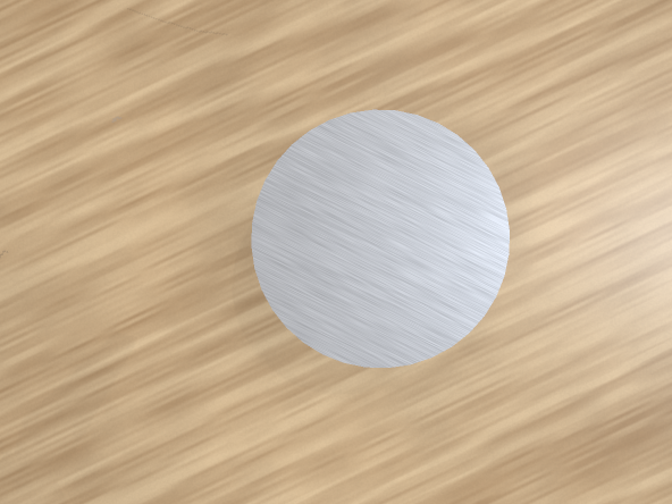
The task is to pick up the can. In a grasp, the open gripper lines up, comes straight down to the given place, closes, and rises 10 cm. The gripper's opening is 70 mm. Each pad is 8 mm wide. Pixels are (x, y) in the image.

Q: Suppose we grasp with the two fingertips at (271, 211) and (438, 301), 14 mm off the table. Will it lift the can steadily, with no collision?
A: No.
